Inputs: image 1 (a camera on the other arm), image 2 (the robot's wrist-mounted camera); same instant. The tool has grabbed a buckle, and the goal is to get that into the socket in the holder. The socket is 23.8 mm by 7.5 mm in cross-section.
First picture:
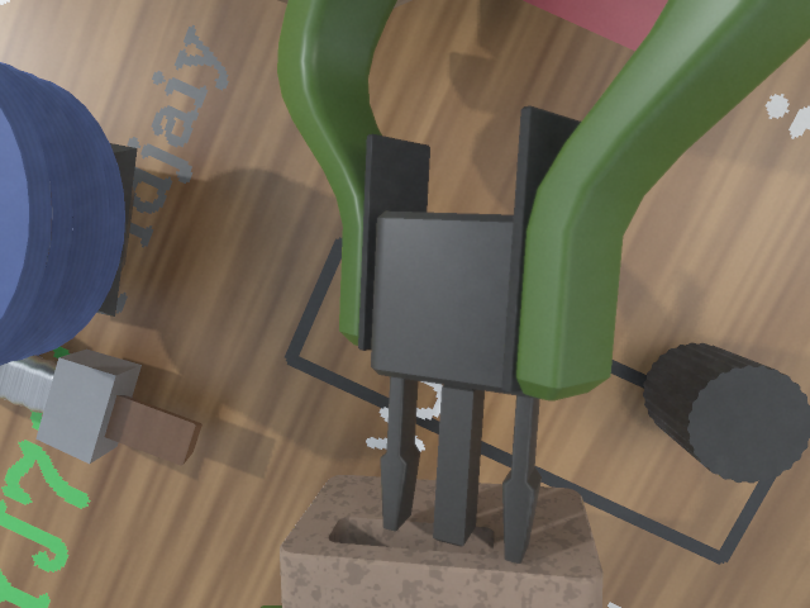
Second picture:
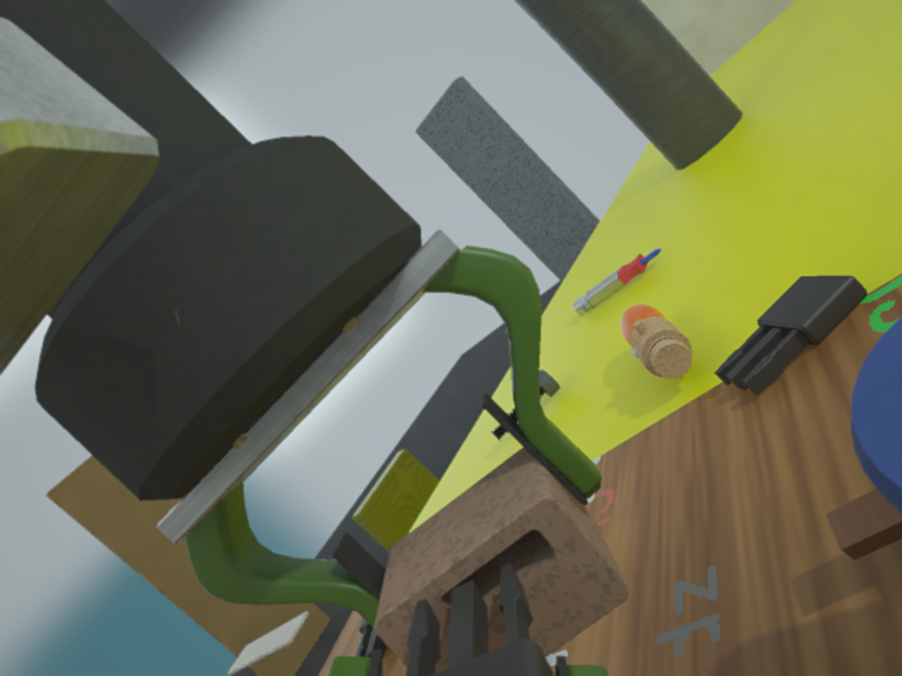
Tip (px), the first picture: (454, 535)
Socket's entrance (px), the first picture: (411, 534)
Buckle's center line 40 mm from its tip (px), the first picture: (472, 254)
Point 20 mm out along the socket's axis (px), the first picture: (409, 401)
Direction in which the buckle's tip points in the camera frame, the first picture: [-0.05, 0.99, 0.11]
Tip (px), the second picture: (469, 595)
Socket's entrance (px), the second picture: (498, 577)
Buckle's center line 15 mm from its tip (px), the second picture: (468, 650)
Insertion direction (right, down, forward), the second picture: [0.01, -0.16, 0.99]
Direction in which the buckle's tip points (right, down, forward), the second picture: [0.04, -0.22, 0.98]
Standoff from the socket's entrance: 1 mm
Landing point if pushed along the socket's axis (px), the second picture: (469, 593)
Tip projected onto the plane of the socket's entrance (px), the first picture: (454, 540)

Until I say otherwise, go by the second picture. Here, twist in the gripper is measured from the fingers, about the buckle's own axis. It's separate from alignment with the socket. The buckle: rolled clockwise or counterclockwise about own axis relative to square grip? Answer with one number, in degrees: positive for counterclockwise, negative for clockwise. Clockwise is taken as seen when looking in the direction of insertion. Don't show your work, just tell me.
26

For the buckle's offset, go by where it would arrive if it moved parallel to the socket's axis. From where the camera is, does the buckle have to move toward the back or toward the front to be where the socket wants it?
front

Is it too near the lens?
No

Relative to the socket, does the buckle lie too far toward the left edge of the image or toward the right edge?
It lies too far toward the left edge.

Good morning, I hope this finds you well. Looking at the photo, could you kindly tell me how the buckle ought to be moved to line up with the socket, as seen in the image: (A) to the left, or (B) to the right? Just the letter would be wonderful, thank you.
B

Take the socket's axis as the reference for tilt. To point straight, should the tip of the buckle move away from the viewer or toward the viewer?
away

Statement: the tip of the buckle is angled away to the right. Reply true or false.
true

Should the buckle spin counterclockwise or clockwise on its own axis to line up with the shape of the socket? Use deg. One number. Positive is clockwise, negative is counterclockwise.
-13

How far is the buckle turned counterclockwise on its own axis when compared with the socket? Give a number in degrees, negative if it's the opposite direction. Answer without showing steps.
-13
